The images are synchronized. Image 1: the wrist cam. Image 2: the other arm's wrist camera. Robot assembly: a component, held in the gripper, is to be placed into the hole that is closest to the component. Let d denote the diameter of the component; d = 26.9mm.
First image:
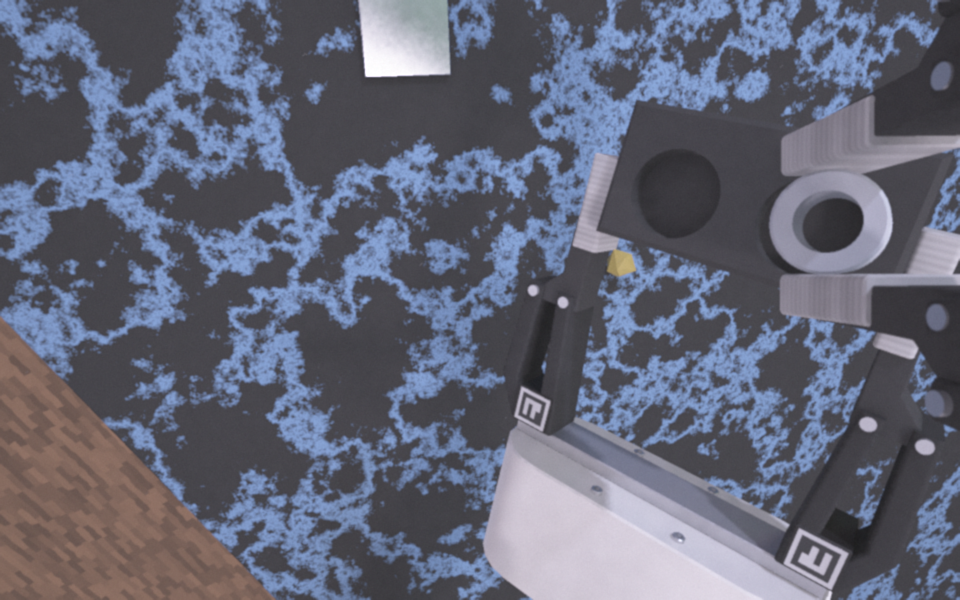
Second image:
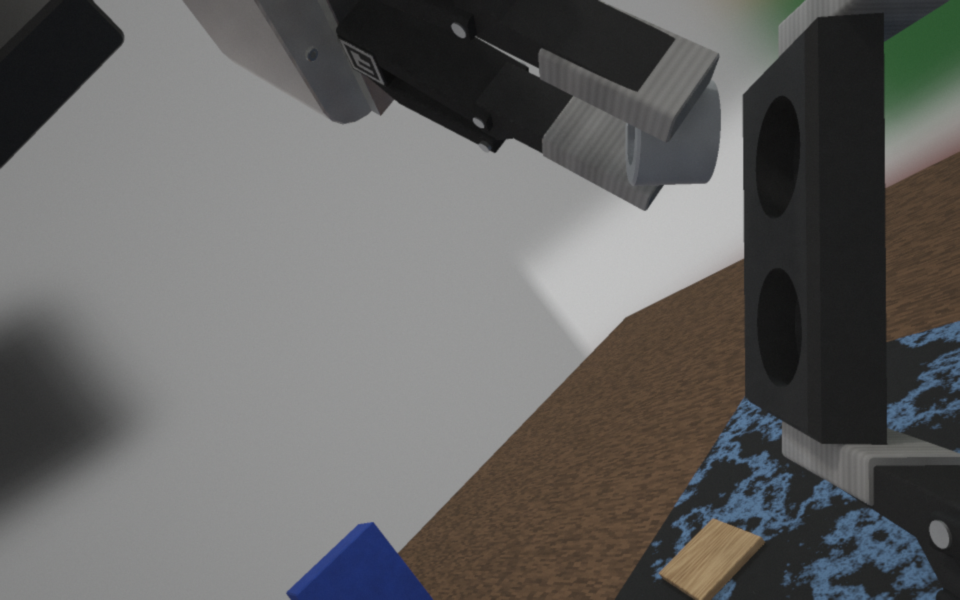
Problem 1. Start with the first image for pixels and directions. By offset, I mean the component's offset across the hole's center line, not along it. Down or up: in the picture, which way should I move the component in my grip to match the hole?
up
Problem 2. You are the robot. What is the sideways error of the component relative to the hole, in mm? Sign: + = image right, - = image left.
+8.1 mm
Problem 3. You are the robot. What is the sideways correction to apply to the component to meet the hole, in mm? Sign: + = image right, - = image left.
-8.1 mm
